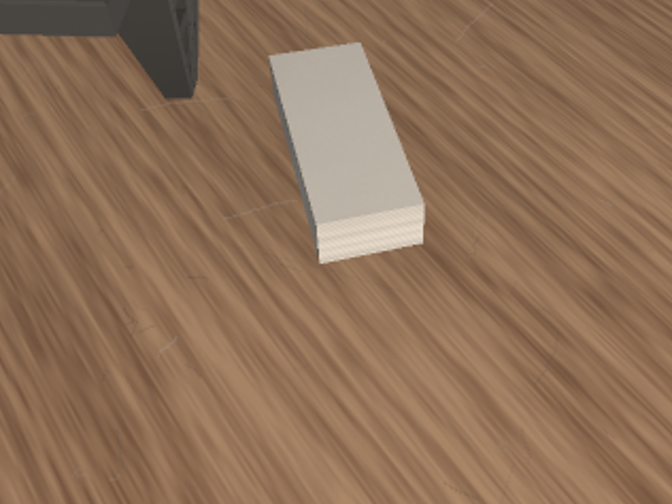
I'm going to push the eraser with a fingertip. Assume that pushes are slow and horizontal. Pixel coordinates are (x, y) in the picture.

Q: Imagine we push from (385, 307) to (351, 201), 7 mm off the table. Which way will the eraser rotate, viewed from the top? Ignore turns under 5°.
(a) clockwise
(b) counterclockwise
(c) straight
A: c
